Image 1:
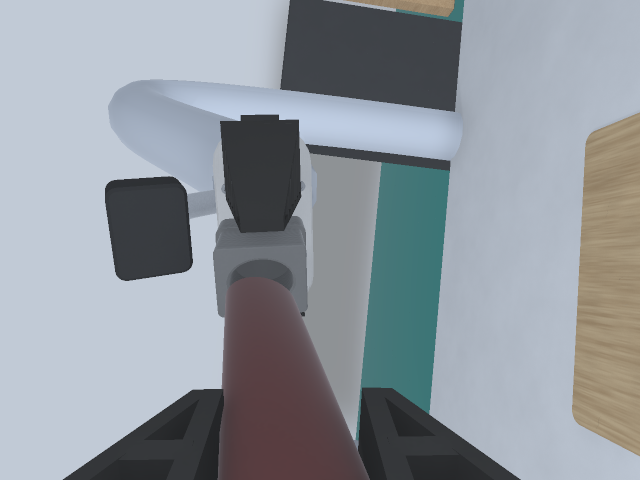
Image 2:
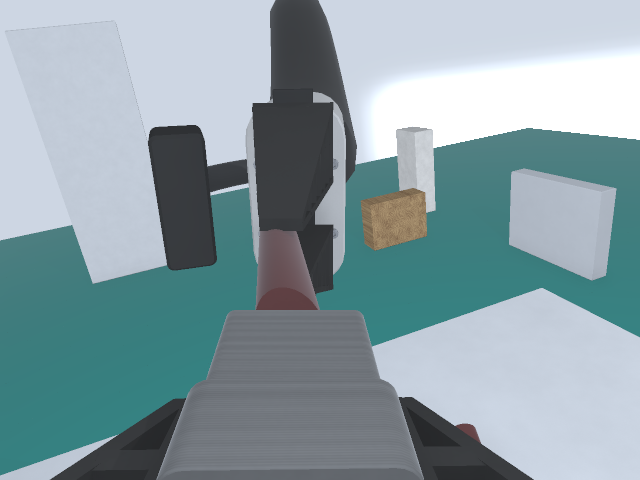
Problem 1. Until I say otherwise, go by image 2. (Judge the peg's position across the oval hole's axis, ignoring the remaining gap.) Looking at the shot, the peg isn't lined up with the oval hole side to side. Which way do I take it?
Right

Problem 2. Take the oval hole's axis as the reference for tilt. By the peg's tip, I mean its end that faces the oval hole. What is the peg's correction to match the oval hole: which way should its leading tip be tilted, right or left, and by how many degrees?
Left, 4 degrees

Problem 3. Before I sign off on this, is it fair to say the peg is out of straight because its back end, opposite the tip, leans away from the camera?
Yes
